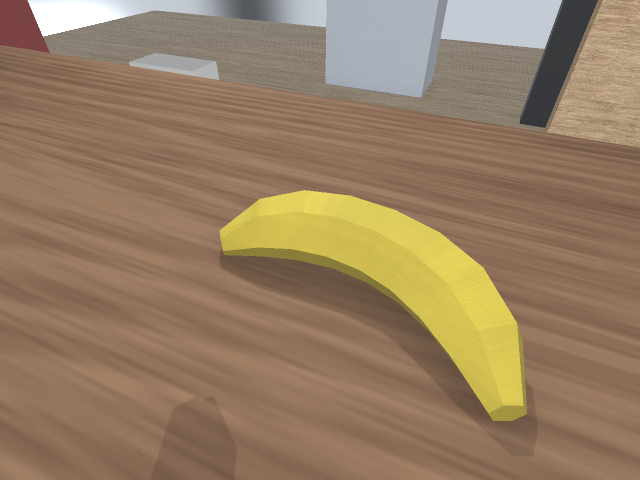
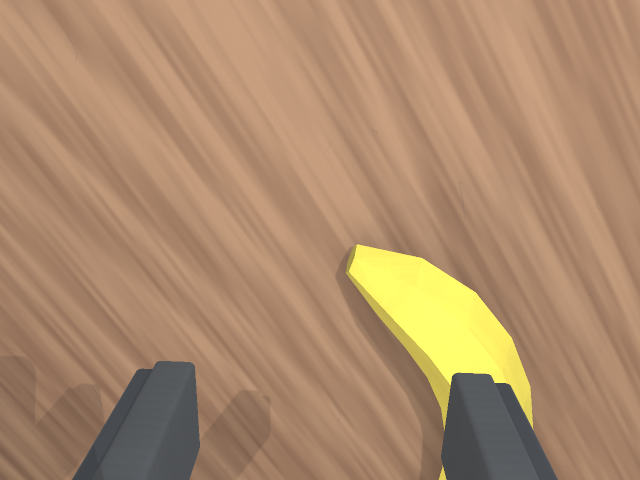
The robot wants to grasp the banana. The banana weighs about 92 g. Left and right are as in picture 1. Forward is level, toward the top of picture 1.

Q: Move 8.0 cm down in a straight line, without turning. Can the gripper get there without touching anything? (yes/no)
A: yes
